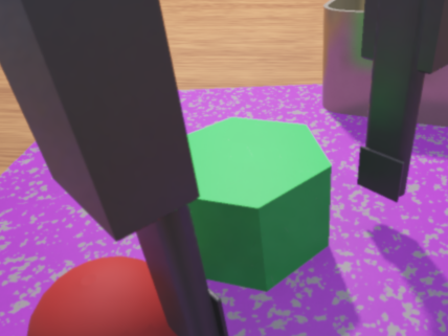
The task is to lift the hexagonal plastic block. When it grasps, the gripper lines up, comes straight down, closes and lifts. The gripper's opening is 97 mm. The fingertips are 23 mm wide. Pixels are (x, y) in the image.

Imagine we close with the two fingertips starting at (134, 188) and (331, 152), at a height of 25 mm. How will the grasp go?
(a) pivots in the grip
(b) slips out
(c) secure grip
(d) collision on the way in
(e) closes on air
c
